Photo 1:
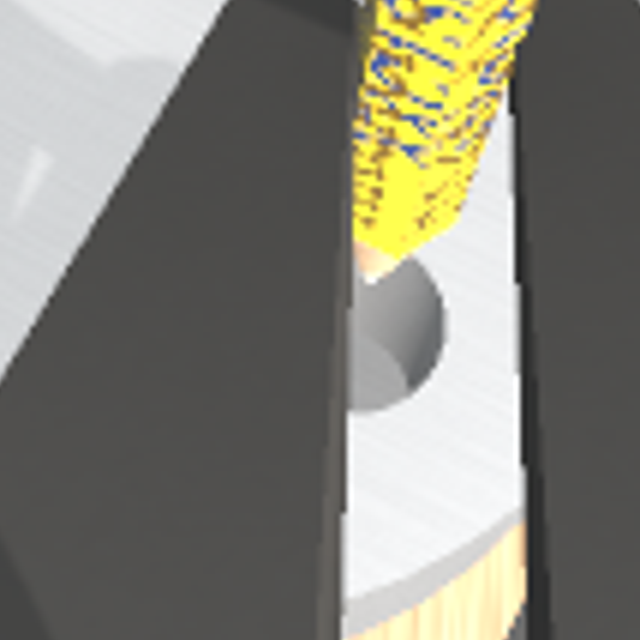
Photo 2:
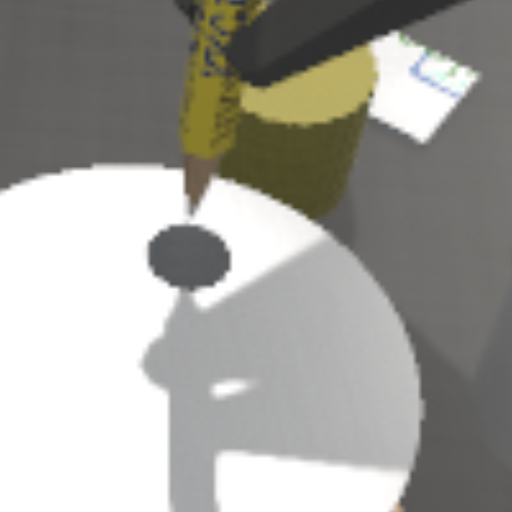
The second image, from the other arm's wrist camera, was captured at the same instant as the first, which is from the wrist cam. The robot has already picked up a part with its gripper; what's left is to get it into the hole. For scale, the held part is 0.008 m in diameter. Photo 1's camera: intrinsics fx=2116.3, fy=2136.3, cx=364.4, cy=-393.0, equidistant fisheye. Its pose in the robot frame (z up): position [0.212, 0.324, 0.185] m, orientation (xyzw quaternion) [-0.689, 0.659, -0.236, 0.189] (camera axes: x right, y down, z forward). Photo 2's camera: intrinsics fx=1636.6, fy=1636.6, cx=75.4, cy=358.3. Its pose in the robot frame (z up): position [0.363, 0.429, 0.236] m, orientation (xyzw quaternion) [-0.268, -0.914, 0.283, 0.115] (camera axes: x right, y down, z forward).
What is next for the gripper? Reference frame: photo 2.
It's lined up and straight, so slide it straight in.
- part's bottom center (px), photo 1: (370, 277)
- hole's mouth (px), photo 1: (351, 322)
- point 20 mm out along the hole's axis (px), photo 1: (375, 233)
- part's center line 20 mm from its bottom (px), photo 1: (398, 174)
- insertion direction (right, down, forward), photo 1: [-0.08, 0.57, 0.82]
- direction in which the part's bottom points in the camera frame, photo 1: [-0.08, 0.57, 0.82]
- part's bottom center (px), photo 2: (190, 216)
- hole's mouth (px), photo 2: (188, 256)
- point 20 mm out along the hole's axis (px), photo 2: (204, 168)
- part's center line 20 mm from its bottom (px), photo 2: (207, 122)
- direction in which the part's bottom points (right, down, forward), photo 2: [-0.06, 0.58, 0.81]
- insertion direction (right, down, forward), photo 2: [-0.06, 0.58, 0.81]
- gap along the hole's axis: 9.2 mm
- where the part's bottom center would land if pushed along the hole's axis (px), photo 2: (183, 255)
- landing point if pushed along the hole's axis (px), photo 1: (359, 315)
